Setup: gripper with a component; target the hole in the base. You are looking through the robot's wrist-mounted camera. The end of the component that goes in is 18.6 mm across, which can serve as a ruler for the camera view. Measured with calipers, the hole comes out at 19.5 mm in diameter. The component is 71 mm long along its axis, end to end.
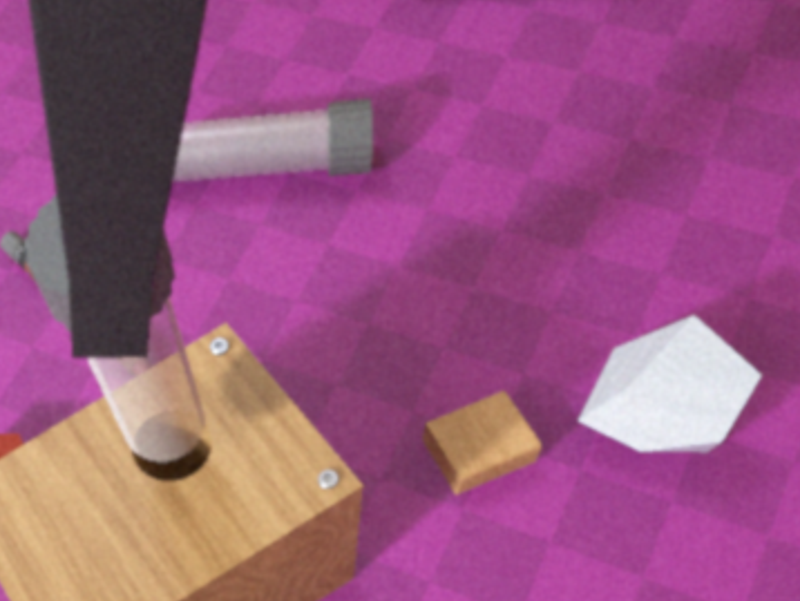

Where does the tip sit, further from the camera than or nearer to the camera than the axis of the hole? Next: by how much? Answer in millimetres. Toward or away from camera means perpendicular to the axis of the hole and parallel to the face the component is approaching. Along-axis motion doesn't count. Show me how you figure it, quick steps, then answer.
Tip at x=164, y=425, hole at x=171, y=445
Gap along the axis ≈ 15.5 mm
Pushed straight in, it lands at x=173, y=457
Its miss has a component of 11.8 px nearer to the camera
Scale that way ≈ 3.63 px/mm
Offset = 11.8 / 3.63 = 3.3 mm
Answer: Nearer, 3.3 mm

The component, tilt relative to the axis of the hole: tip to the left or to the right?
Right

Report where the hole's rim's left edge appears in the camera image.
x=132, y=455

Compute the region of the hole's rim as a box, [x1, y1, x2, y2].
[131, 410, 211, 481]

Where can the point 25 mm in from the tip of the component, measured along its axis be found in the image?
x=144, y=372

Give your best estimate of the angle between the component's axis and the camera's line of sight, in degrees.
28°

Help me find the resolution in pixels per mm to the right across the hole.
4.2
